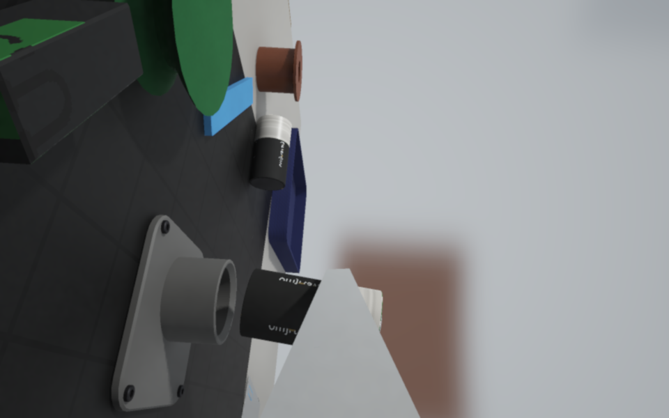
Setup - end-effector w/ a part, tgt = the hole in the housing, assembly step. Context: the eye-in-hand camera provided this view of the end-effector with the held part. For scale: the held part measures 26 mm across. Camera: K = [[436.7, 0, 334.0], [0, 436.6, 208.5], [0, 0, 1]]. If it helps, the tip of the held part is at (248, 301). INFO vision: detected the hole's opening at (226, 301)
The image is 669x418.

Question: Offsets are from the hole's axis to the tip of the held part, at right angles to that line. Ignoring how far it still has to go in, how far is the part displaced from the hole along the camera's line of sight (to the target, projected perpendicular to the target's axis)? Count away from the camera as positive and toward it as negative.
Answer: -5.6 mm
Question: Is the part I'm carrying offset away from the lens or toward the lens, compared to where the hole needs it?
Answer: It's offset toward the lens.
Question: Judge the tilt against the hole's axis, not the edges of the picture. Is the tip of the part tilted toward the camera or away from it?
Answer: toward
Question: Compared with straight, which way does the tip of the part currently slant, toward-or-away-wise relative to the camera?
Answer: Toward the camera
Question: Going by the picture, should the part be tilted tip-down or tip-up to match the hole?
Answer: tip-down
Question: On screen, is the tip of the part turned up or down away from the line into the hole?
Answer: up
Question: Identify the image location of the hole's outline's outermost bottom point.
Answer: (222, 335)
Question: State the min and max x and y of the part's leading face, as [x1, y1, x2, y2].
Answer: [239, 268, 257, 335]
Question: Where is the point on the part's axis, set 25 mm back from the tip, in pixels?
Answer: (312, 313)
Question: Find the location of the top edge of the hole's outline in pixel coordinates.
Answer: (230, 268)
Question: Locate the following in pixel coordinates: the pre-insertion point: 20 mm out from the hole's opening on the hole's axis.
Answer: (276, 304)
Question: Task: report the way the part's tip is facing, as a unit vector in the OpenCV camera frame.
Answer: [-0.98, -0.18, 0.01]
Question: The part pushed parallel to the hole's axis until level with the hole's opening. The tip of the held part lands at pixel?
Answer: (223, 299)
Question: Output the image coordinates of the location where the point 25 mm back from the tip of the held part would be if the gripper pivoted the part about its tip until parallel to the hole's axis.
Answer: (313, 305)
